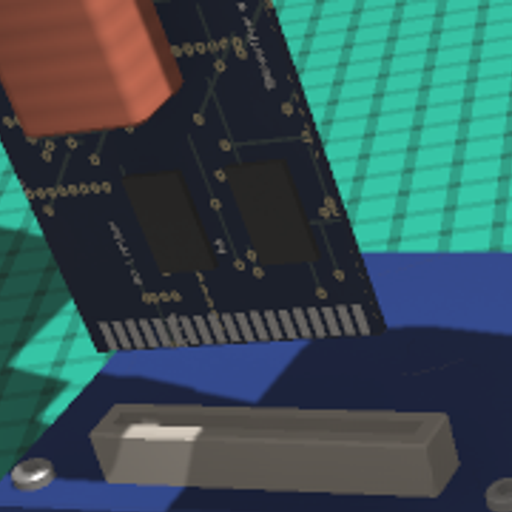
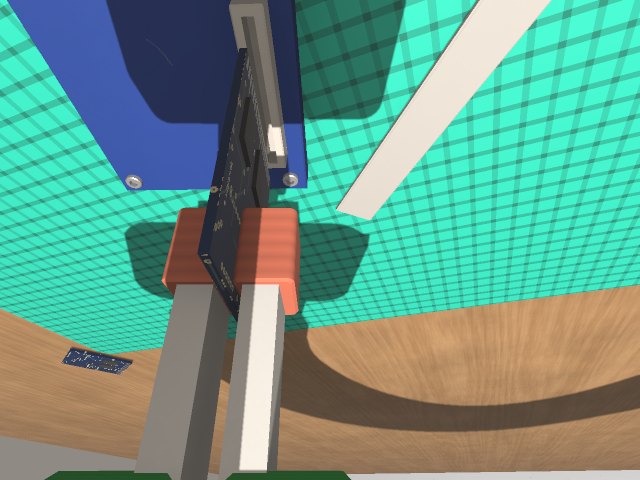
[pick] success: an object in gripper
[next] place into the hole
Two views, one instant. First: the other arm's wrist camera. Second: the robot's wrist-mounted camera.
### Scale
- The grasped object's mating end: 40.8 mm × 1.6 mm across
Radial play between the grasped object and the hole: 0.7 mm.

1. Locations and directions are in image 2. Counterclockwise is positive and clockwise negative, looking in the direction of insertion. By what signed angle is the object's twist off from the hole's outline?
-2°

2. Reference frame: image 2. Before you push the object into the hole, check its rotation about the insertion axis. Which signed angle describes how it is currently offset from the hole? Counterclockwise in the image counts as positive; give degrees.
-2°

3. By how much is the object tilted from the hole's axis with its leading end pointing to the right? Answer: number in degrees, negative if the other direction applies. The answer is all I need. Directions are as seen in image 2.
-3

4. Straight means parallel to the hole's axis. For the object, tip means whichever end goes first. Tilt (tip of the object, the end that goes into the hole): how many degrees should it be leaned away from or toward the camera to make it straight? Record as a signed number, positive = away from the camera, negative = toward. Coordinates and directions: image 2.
5°

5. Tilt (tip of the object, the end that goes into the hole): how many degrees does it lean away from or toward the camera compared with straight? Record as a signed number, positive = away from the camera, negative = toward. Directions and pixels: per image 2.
-5°
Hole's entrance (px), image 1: (263, 422)
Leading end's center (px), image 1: (238, 341)
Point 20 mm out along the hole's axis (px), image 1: (216, 268)
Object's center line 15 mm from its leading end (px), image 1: (189, 221)
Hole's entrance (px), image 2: (262, 102)
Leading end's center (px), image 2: (257, 127)
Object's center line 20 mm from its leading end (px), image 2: (249, 189)
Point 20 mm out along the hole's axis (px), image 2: (252, 150)
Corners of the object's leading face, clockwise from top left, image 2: (239, 48), (247, 48), (270, 181), (265, 181)
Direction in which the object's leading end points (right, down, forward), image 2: [0.00, -0.85, 0.53]
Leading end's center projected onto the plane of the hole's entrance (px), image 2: (262, 102)
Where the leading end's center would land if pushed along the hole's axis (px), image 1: (263, 423)

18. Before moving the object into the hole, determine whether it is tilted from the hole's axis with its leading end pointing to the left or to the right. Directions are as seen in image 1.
Right

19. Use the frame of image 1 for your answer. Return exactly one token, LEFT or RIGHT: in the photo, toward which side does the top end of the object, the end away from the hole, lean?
LEFT
